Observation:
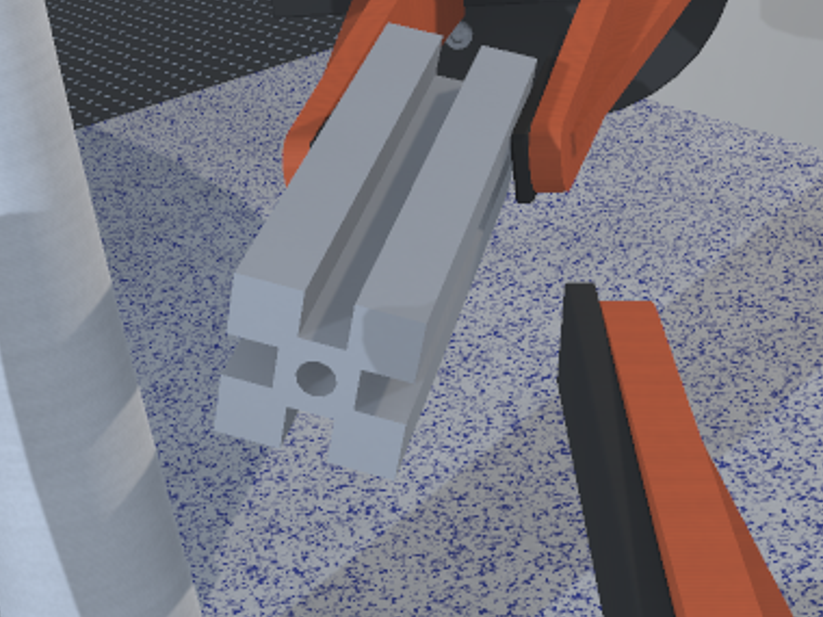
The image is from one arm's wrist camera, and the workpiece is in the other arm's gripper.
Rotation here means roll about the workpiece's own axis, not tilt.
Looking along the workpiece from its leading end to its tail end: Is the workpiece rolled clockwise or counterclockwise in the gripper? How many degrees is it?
clockwise, 18°
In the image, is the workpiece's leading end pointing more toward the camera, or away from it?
toward
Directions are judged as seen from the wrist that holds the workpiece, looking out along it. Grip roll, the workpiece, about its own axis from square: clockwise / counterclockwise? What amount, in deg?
counterclockwise, 18°
